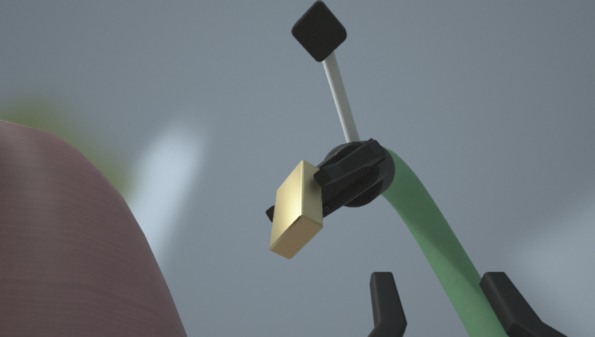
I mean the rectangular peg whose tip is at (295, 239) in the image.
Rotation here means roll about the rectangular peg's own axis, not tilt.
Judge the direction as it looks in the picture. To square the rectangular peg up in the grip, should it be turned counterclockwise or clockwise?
clockwise

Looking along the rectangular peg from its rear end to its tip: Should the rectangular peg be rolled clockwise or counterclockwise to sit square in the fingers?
counterclockwise

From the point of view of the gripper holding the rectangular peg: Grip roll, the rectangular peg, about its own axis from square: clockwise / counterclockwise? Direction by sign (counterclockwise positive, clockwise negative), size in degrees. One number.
-11
